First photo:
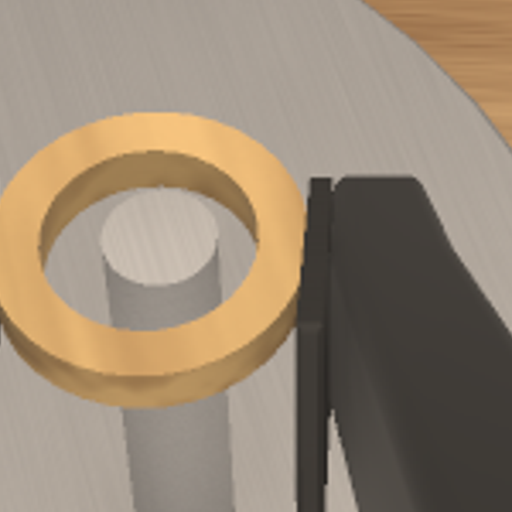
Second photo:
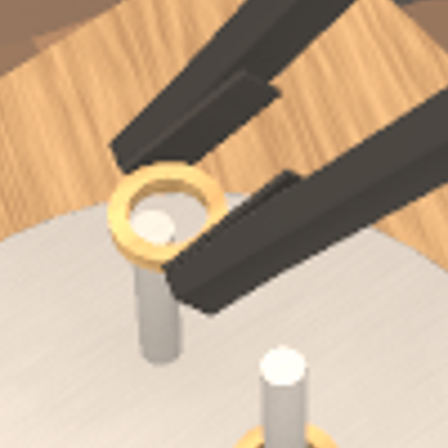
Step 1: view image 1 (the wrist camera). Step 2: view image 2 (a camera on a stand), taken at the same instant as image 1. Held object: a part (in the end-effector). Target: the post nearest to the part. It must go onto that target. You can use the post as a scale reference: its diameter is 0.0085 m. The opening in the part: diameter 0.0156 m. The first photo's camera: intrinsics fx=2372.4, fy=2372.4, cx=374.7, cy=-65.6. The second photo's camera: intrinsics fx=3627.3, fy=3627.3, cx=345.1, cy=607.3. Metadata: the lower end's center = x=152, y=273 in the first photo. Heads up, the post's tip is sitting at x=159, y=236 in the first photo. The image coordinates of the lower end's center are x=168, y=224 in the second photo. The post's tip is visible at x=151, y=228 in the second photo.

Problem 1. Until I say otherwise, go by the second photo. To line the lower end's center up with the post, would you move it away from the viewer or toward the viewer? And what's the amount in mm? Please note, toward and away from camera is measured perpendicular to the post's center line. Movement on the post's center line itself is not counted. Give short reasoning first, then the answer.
The second photo: lower end at x=168, y=224, post at x=151, y=228
The first photo: lower end at x=152, y=273, post at x=159, y=236
Let g be the gap along the axis, d the offset away from the second photo's camera, and s the offset to the right in the second photo
s ≈ 3.3 mm
In the second photo it looks 0.6 mm out along the axis: 0.58 g + 0.82 d = 0.6
In the first photo it looks -2.6 mm out along the axis: 0.59 g - 0.32 d - 0.74 s = -2.6
Solving: g = 0.1 mm, d = 0.7 mm
So: toward, 0.7 mm
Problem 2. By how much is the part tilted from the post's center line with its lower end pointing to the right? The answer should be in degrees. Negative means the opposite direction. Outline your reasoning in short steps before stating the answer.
Lower end at x=168, y=224
10 mm back along its center line: x=166, y=193
If it were straight, that would be at x=166, y=193
The difference has a component of 0.0 px to the right
At about 5.3 px/mm, that's 0.0 / 5.3 = 0.0 mm
Its back end leans asin(0.0 / 10) = 0° that way
So: 0
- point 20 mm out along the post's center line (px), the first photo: x=143, y=61
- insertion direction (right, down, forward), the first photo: [-0.01, 0.68, 0.73]
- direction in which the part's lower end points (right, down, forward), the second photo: [0.00, 0.49, 0.87]
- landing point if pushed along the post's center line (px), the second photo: x=168, y=225
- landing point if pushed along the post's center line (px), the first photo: x=152, y=274
